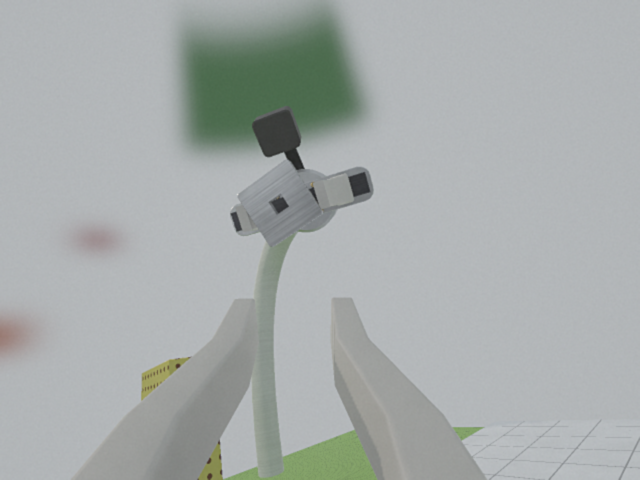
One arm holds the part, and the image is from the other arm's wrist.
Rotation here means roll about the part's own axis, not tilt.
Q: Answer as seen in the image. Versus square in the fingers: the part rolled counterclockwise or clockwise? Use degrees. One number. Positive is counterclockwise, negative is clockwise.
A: 17.4
